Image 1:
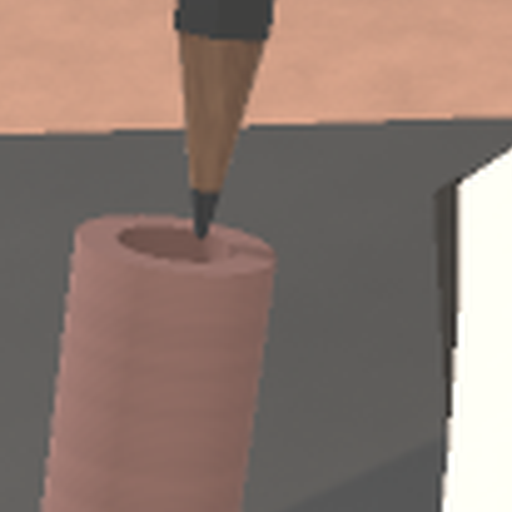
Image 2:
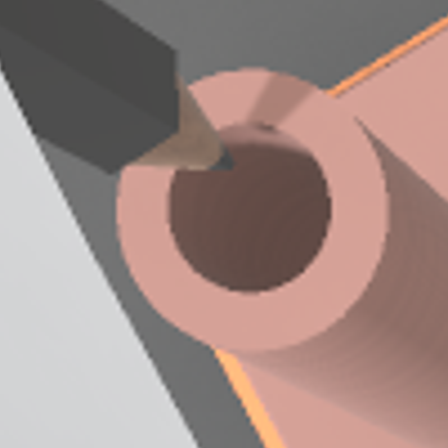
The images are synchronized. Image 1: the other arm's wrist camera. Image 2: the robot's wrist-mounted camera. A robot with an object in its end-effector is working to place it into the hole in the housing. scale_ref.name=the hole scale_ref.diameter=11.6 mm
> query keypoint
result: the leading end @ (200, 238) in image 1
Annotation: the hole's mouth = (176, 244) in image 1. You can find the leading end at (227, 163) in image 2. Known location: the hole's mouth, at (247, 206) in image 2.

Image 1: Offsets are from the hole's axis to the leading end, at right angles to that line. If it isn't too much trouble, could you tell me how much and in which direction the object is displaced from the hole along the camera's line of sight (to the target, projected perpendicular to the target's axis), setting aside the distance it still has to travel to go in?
2.4 mm away from the camera

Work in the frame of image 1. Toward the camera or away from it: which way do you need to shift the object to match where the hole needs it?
Toward

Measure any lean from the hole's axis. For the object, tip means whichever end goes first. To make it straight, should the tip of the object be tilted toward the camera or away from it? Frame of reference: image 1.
The tip should be tilted 2° away from the camera.

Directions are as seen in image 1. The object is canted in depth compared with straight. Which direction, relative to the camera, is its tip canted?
Toward the camera
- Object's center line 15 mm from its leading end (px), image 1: (216, 85)
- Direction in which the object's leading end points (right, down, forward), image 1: [-0.12, 0.97, 0.22]
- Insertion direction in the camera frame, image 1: [-0.15, 0.95, 0.26]
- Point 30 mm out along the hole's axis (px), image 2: (87, 97)
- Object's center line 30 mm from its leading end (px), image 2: (45, 54)
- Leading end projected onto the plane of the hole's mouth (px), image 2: (228, 164)
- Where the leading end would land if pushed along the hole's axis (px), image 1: (200, 240)

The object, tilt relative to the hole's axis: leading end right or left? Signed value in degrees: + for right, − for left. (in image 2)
3
